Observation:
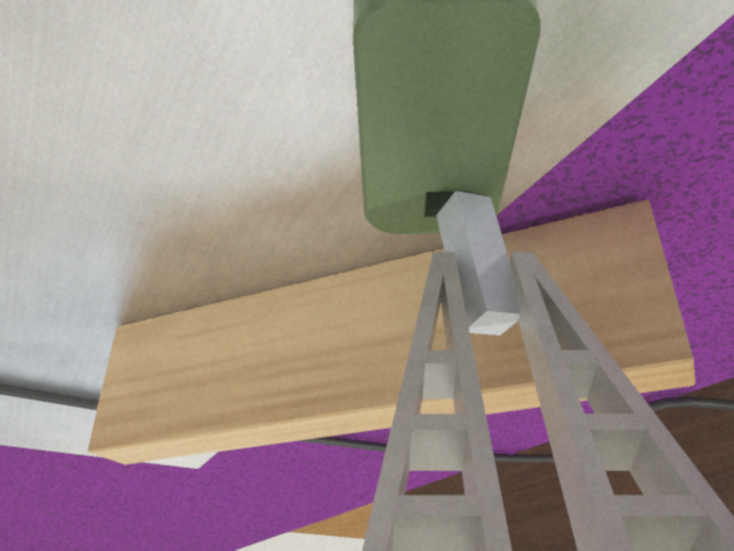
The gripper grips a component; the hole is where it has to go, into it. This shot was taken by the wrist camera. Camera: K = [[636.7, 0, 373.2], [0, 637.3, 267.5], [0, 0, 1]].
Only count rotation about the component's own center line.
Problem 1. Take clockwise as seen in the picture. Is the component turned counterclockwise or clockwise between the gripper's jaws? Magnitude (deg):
clockwise, 23 degrees
